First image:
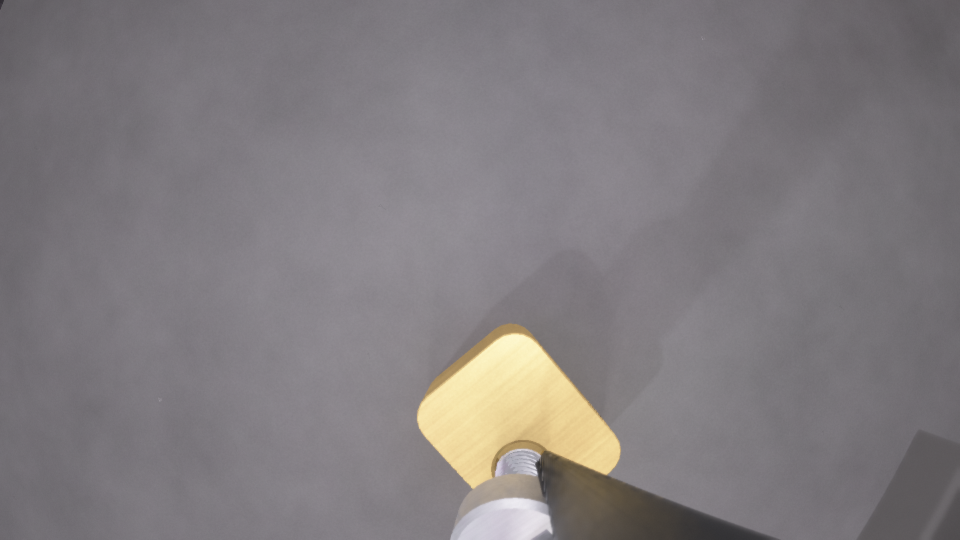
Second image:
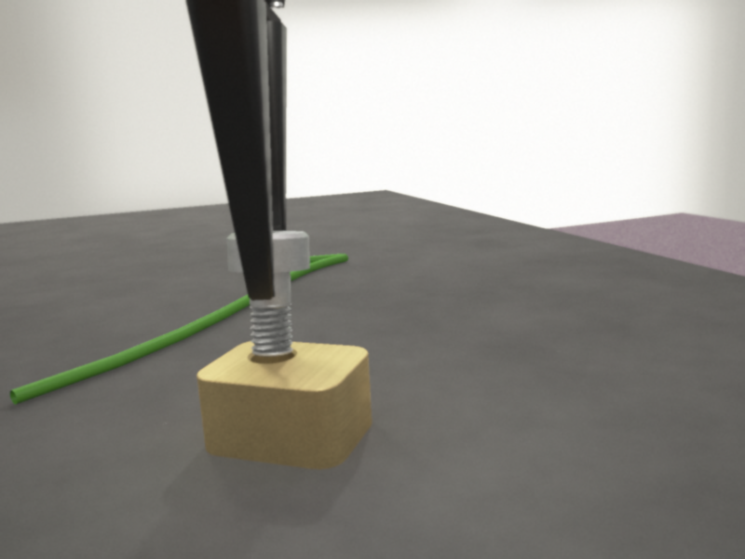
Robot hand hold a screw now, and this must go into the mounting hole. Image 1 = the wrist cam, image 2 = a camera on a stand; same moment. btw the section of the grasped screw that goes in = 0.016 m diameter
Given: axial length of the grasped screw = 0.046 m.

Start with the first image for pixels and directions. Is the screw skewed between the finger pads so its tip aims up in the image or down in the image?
up

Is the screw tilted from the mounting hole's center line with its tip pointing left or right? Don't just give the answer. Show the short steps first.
Tip at (522, 470)
30 mm back along its center line: (518, 522)
If it were straight, that would be at (529, 513)
The difference has a component of 12.8 px left
At about 4.05 px/mm, that's 12.8 / 4.05 = 3.2 mm
Its tail end leans asin(3.2 / 30) = 6° that way, so its tip points right
Answer: right

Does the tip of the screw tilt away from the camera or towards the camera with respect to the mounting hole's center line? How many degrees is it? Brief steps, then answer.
If it were straight, the screw would be seen about 22° from end-on
It's seen about 27° from end-on
Its tail end leans 27 - 22 = 5° away from the camera, so its tip points towards the camera
Answer: towards, 5 deg
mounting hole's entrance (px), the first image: (522, 469)
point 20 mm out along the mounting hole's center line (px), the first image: (527, 495)
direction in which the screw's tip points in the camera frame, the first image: [0.09, -0.09, 0.99]
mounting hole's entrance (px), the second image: (272, 354)
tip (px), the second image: (272, 352)
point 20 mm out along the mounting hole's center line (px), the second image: (267, 304)
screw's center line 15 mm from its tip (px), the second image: (270, 313)
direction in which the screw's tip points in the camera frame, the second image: [0.02, 0.99, 0.12]
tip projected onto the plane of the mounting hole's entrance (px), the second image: (272, 354)
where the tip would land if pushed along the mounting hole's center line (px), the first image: (522, 469)
